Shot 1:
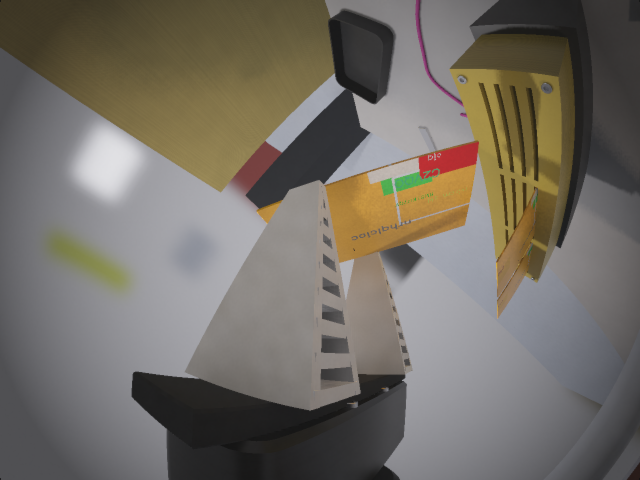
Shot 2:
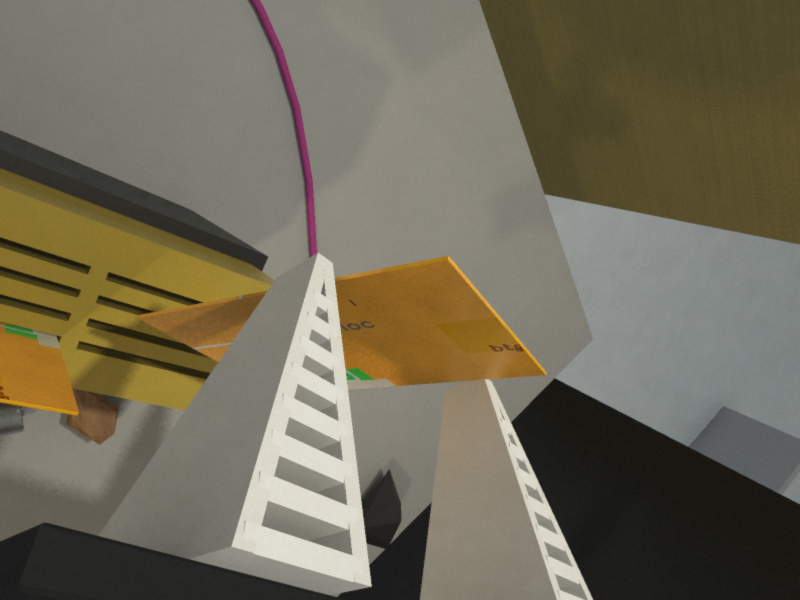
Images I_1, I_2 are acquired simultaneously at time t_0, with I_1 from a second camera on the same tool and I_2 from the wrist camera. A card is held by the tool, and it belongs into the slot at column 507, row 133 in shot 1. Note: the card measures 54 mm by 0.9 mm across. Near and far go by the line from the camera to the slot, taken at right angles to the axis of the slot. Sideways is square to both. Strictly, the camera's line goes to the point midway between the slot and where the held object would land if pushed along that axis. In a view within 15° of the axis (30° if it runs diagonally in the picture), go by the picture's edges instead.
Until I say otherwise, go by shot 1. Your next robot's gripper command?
Swing the card's tail end 35° right, pivoting on its tip. Twist it 12° counterclockwise, as seen from its tail end. Shift the card 0.7 mm right and 2.9 mm towards the camera. Then guide it straight in.
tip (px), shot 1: [471, 190]
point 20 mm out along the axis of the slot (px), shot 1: [492, 158]
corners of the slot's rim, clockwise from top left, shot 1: [493, 83], [498, 84], [514, 173], [510, 171]
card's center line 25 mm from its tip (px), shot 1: [420, 205]
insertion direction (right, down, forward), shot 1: [0.65, -0.76, -0.01]
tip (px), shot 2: [216, 359]
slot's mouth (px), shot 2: [183, 324]
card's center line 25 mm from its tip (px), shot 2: [283, 351]
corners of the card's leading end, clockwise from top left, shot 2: [142, 317], [275, 390], [274, 393], [141, 320]
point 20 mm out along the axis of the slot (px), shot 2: [200, 344]
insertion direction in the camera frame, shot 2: [-0.55, -0.29, 0.79]
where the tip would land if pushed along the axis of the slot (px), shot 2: [179, 316]
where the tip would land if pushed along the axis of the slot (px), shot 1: [504, 135]
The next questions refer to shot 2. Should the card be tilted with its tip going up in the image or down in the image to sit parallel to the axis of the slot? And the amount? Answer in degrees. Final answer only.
17° up
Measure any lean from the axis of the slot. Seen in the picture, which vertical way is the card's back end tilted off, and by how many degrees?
Up, 17°
